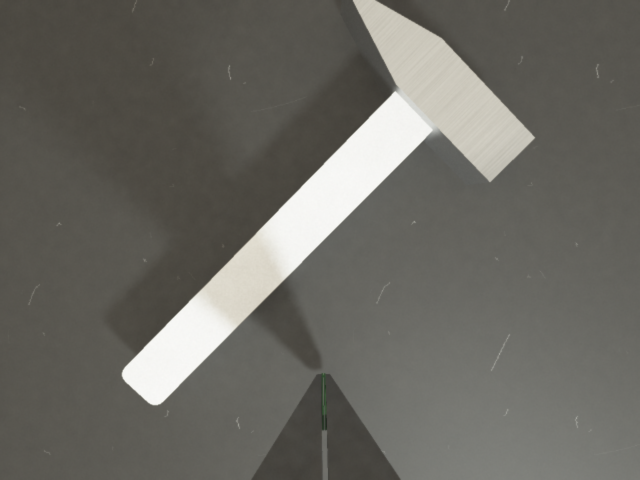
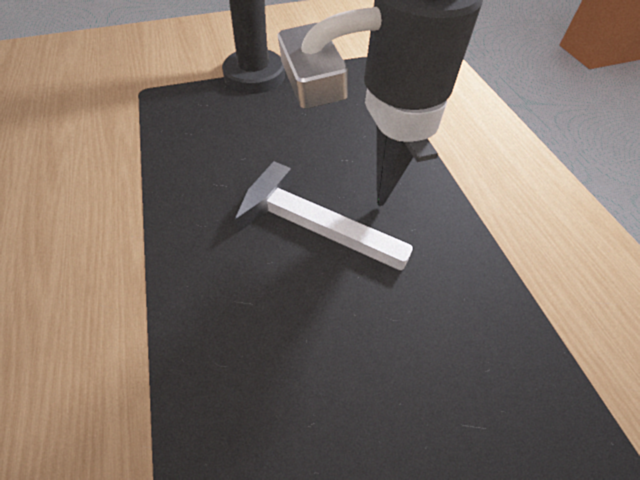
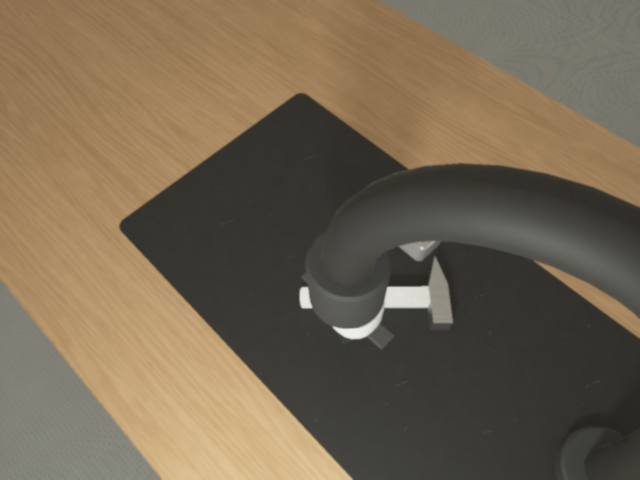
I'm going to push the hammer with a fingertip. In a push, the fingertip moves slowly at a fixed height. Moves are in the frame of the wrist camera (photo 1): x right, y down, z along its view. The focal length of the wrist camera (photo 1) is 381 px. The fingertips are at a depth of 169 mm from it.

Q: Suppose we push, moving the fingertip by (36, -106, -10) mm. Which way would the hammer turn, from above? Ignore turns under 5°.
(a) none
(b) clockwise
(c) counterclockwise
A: b

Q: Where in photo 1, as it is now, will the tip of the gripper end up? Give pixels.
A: (411, 132)

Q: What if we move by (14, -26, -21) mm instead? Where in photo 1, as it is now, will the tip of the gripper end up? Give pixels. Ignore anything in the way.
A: (359, 330)

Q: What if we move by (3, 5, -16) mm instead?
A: (330, 407)
